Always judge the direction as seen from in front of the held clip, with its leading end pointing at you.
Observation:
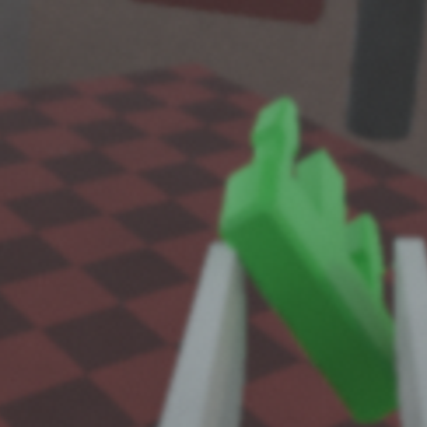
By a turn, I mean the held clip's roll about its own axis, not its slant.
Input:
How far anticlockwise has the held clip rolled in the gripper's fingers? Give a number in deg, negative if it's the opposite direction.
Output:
-31

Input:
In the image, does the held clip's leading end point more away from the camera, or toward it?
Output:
away
